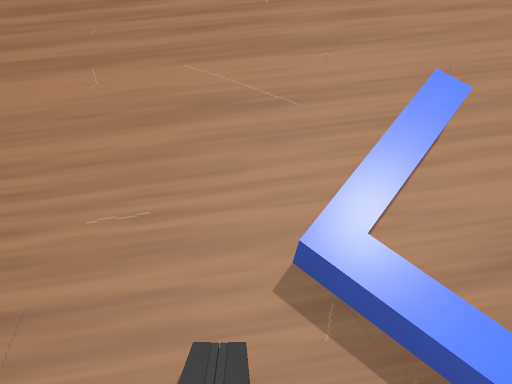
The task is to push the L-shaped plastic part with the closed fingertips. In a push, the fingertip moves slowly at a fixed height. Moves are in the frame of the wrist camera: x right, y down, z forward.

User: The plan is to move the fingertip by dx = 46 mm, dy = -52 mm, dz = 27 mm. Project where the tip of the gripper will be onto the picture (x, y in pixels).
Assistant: (343, 207)

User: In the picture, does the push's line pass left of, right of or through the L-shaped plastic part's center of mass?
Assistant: Left of it

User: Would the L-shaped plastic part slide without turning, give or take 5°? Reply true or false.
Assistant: false

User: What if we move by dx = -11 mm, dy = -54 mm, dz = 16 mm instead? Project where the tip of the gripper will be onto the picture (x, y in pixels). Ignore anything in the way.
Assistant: (194, 203)
